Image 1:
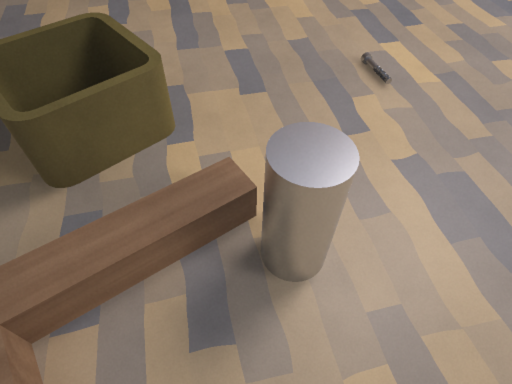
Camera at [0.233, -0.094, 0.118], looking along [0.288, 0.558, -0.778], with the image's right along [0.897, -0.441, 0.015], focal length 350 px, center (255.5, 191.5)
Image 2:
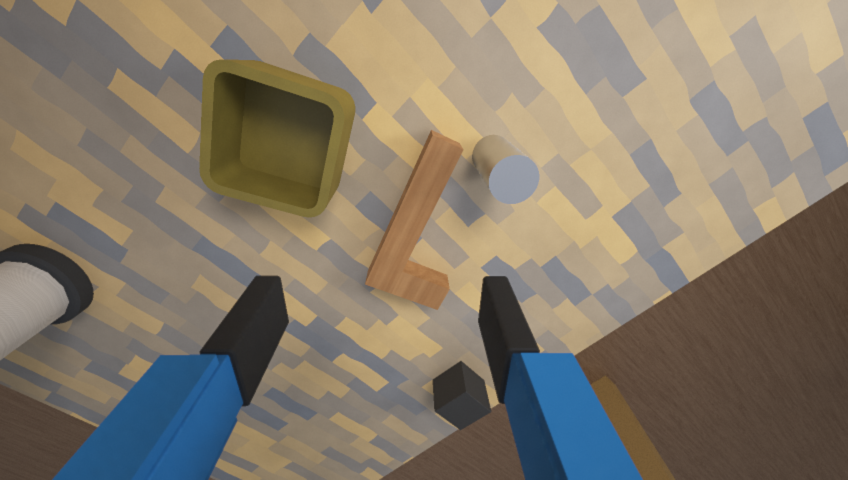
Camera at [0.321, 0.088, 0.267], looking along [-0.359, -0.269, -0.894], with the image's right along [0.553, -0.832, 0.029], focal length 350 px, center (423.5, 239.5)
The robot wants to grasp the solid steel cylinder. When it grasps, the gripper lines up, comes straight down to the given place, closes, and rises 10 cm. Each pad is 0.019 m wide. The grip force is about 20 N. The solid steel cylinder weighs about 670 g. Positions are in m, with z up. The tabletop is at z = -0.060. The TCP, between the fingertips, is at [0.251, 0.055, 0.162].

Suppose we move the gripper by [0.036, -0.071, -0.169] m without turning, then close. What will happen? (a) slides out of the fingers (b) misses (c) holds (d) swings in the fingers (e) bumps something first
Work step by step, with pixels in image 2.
Open fingertips: [453, 182] and [540, 183]
Their height above the table: 0.053 m
Way in: clear.
The fingers overlap it by 0.027 m from their tips.
Width at the pads: 0.037 m
Once gripped, the pads press on it about 5° from head-on.
Weight: about 670 g
Center of mass: [501, 166], 0.011 m horizontally from the middle of where it's gripped
The pads can hold that.
Answer: c

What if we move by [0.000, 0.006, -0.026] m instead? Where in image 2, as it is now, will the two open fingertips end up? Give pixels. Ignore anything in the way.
[293, 257] and [459, 258]

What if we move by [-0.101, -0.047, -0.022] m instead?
[302, 438] and [429, 436]

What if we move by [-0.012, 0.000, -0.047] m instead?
[306, 259] and [449, 260]

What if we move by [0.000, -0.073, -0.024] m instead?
[443, 336] and [588, 335]
